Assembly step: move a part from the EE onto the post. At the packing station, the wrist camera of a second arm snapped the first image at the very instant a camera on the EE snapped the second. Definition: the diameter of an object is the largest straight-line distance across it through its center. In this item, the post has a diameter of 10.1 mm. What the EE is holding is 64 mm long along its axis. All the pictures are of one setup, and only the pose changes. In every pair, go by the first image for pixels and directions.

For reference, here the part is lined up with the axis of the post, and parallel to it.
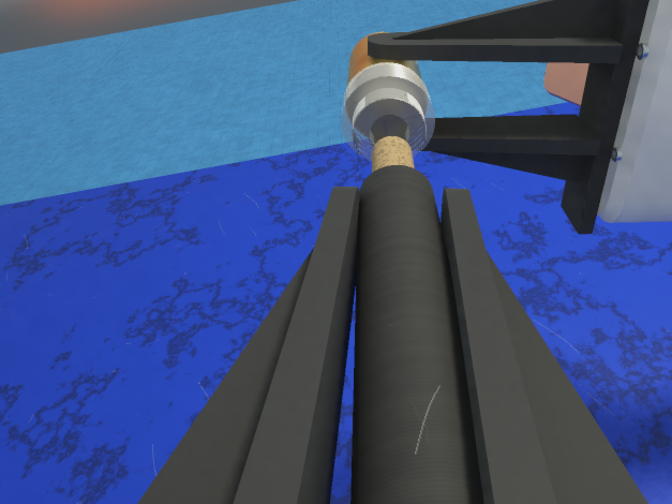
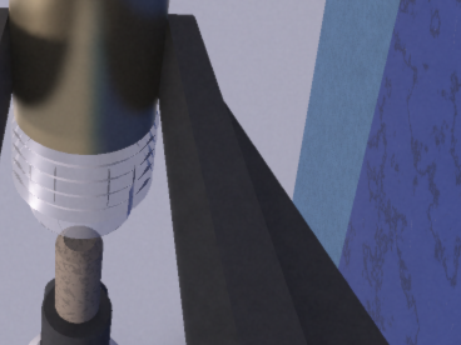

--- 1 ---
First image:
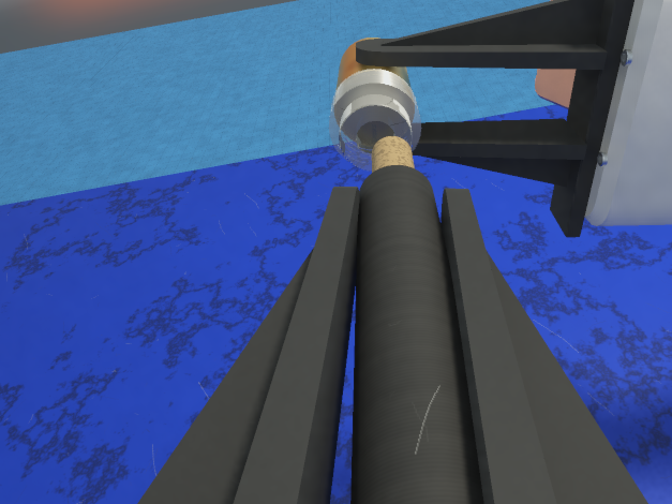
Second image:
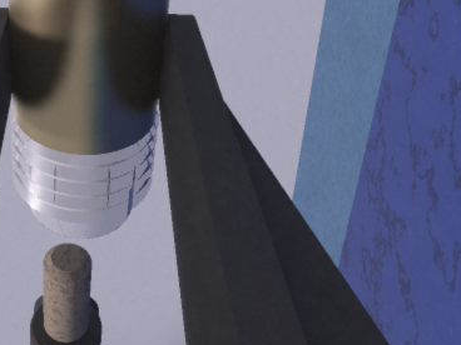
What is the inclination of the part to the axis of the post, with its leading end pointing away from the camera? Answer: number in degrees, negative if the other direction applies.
0
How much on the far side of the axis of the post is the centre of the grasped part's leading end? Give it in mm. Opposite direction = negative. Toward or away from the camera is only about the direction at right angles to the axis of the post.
2
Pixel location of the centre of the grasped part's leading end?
[375, 139]

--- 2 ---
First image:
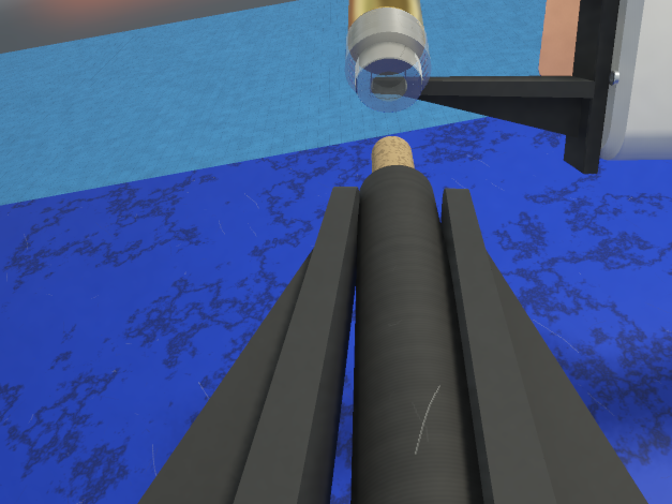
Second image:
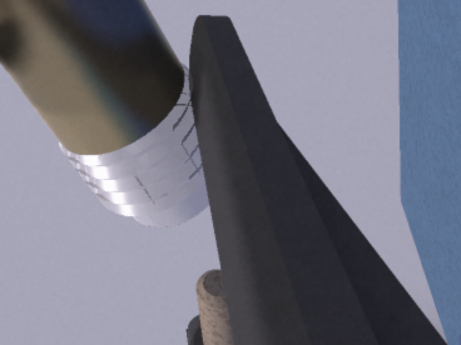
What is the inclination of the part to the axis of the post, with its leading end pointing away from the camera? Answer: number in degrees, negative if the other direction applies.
19
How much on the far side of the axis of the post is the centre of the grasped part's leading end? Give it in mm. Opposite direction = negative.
-6
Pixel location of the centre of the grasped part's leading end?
[389, 86]

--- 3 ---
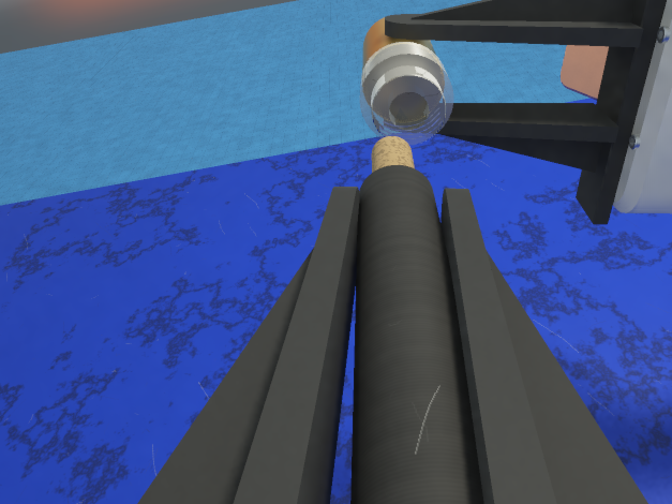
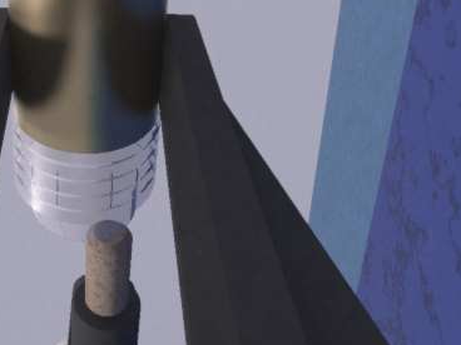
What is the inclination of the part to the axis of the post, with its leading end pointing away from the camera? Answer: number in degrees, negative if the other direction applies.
0
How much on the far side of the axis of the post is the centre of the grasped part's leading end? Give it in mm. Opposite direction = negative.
-5
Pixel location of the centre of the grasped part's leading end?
[408, 111]
